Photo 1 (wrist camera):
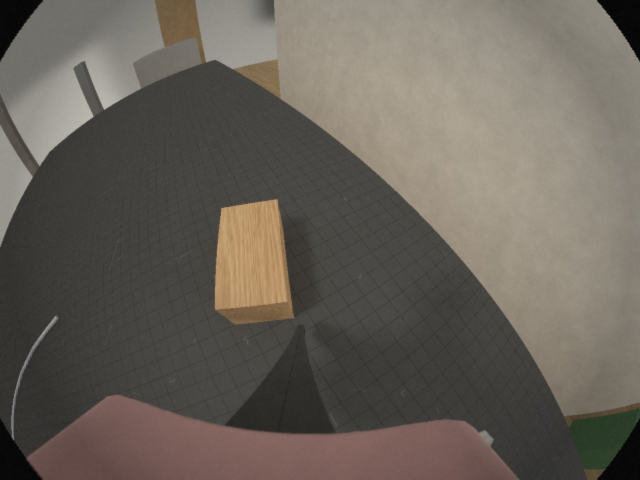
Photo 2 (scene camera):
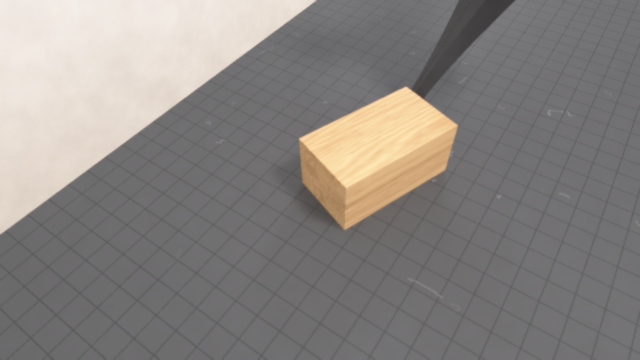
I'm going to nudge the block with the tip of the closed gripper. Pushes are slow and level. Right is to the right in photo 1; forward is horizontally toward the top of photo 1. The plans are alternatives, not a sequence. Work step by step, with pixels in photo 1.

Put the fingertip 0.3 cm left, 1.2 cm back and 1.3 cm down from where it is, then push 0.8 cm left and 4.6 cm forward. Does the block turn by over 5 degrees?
Center of mass: (254, 261)
Path: (298, 351) to (289, 291)
Looking along the push, its line passes 2.3 cm right of the center of mass.
Pushing on the right turns it counterclockwise.
Answer: Yes.

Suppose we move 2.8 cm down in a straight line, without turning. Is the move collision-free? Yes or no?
Path of the gripper's tip: (301, 332) to (303, 338)
Height above the table: 2.0 cm to -0.8 cm
After 1.8 cm, a finger hits the table at (305, 341).
Answer: No

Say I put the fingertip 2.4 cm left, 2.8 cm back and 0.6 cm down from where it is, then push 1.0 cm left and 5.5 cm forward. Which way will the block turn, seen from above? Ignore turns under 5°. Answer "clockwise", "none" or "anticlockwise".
Center of mass: (254, 261)
Path: (266, 371) to (258, 296)
The line of the push goes through the center of mass.
That leaves almost no lever to turn it.
Answer: none

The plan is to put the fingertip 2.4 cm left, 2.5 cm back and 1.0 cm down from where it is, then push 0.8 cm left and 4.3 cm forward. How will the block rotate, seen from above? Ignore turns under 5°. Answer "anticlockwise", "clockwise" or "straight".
Center of mass: (254, 261)
Path: (266, 367) to (260, 309)
The line of the push goes through the center of mass.
That leaves almost no lever to turn it.
Answer: straight

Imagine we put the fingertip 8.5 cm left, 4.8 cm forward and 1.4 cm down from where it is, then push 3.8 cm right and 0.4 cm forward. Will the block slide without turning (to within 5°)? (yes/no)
Center of mass: (254, 261)
Path: (207, 272) to (249, 270)
The line of the push goes through the center of mass.
That leaves almost no lever to turn it.
Answer: yes
